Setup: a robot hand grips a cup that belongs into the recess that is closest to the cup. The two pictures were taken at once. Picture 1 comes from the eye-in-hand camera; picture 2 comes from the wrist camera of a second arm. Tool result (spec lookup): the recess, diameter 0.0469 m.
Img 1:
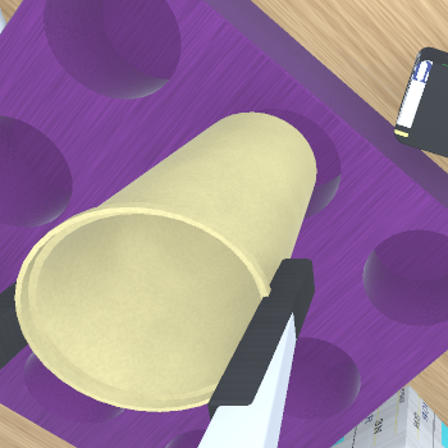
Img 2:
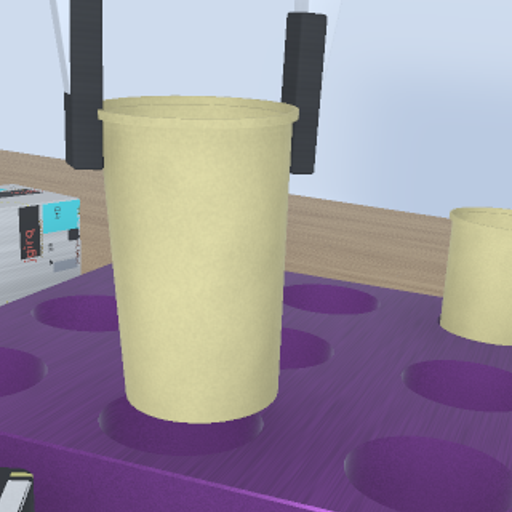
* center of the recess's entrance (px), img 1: x=279, y=167
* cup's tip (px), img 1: x=256, y=169
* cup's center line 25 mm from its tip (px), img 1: x=232, y=201
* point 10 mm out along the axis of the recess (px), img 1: x=270, y=178
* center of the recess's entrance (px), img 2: x=182, y=418
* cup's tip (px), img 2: x=202, y=389
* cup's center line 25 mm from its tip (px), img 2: x=200, y=304
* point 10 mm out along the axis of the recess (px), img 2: x=183, y=386
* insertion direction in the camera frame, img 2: [-0.08, 0.92, 0.39]
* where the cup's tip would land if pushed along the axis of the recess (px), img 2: x=201, y=423
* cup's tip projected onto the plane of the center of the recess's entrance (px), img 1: x=266, y=157
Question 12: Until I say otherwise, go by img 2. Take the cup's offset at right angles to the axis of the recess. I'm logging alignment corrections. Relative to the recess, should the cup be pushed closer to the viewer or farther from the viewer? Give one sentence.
It should be pushed farther from the viewer.
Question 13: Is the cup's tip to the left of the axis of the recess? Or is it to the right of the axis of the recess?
right
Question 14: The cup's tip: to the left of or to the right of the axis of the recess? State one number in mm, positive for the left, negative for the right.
-5.6
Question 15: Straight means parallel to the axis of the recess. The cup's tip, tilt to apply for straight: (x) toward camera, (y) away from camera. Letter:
x
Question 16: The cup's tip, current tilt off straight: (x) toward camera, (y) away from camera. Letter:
y
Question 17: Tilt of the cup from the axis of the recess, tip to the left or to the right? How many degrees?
right, 3°
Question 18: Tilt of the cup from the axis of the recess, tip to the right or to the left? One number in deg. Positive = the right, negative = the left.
3
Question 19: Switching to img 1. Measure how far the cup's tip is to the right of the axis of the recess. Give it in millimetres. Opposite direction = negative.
-4.4
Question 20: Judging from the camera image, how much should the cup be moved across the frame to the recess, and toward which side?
4.4 mm toward the right
